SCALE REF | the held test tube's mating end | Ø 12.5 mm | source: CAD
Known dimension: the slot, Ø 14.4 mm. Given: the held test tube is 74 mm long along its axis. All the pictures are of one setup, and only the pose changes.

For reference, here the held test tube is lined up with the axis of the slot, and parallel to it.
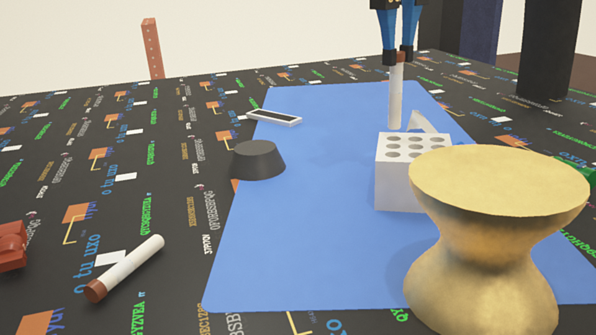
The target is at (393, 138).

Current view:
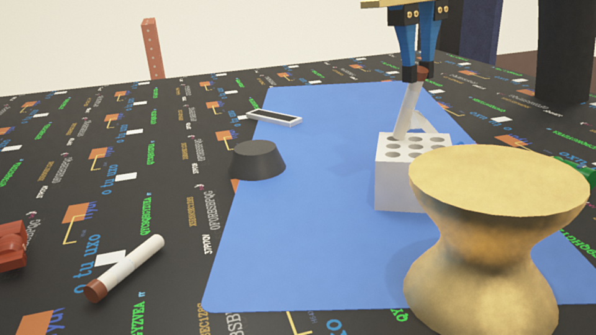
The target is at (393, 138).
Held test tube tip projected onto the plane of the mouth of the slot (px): (398, 139)
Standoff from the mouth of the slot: 2.4 mm

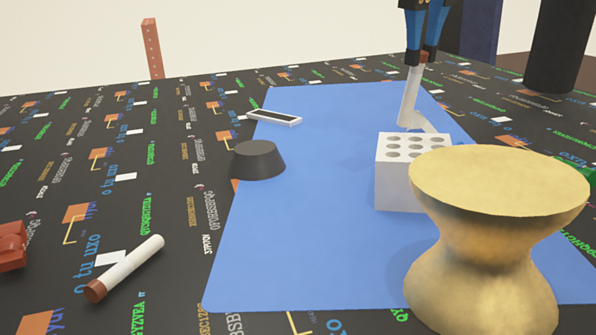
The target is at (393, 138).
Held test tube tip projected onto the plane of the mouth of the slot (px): (402, 137)
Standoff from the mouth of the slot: 12.8 mm

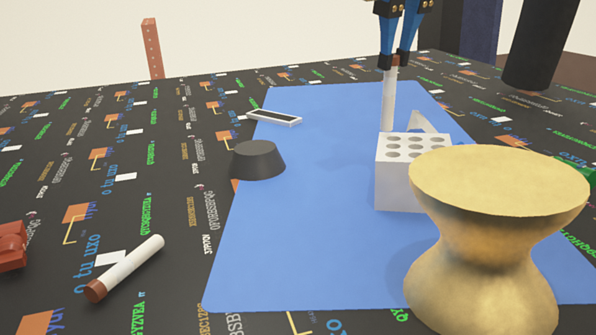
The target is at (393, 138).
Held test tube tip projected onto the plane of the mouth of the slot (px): (385, 136)
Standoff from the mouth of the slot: 7.2 mm

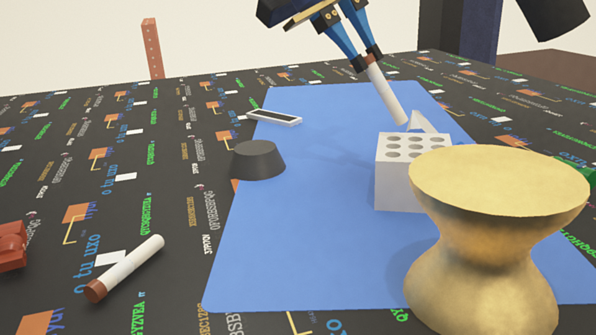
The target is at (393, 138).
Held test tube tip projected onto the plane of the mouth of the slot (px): (402, 139)
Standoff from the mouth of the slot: 17.7 mm

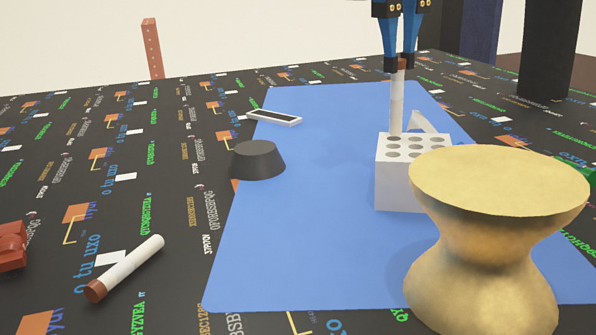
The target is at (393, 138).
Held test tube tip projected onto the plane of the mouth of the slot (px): (395, 138)
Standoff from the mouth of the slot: 4.3 mm
